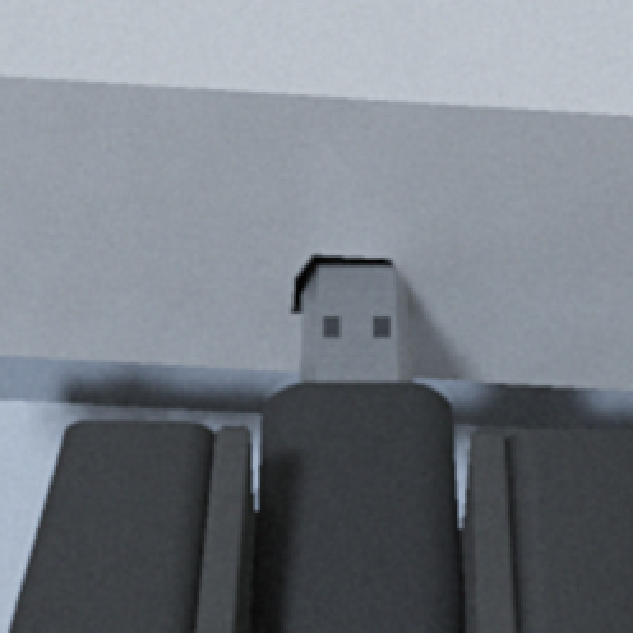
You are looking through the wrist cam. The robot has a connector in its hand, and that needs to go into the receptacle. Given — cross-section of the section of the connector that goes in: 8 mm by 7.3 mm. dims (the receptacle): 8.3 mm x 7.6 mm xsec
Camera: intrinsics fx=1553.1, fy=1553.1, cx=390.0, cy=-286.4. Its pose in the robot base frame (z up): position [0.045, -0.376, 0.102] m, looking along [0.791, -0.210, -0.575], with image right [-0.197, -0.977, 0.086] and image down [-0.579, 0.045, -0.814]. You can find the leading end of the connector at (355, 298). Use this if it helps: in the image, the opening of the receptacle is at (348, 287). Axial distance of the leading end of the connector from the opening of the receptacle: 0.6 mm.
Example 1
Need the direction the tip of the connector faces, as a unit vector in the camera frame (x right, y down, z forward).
[-0.02, -0.48, 0.88]
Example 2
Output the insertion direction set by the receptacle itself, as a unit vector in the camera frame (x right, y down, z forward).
[0.01, -0.58, 0.82]
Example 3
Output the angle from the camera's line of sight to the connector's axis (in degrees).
49 degrees
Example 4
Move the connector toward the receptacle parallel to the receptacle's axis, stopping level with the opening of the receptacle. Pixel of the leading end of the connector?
(356, 291)
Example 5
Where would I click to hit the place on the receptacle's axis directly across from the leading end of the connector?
(348, 294)
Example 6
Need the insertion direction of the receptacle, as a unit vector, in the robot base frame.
[0.98, -0.20, 0.00]
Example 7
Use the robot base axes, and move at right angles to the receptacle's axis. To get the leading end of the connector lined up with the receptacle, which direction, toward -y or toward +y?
+y
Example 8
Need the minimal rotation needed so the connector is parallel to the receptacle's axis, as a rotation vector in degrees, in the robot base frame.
[-1, -7, -1]
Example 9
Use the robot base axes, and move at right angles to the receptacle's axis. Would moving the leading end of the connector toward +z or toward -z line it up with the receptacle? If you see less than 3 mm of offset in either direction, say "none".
none
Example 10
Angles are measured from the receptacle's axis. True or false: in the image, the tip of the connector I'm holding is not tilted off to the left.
False
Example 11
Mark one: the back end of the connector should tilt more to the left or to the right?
left
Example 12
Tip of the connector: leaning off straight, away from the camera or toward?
Away
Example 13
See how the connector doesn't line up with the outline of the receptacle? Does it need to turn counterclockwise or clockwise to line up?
clockwise
